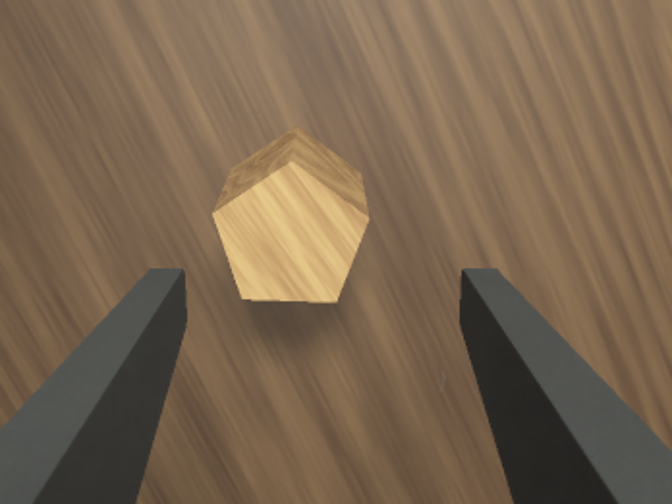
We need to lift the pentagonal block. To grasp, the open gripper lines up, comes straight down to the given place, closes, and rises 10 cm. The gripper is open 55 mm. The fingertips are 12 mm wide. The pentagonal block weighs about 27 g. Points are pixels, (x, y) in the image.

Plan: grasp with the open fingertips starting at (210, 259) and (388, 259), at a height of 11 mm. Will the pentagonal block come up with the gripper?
Yes
